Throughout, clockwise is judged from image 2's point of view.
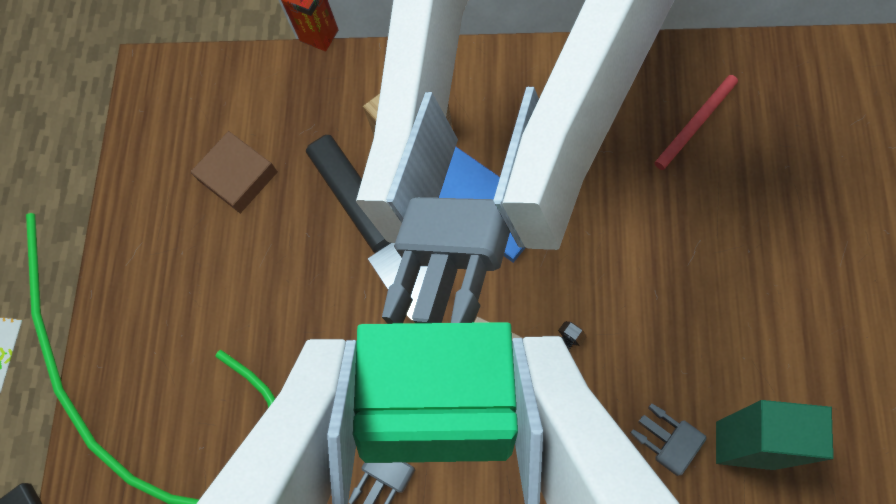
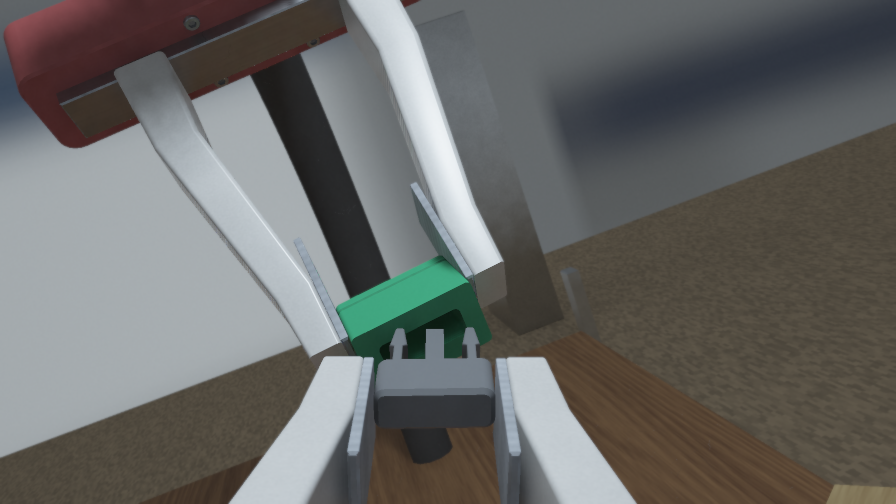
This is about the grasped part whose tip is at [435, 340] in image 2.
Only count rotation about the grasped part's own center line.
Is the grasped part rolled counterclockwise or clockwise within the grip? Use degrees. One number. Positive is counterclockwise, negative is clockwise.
1

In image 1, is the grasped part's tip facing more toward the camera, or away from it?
Toward
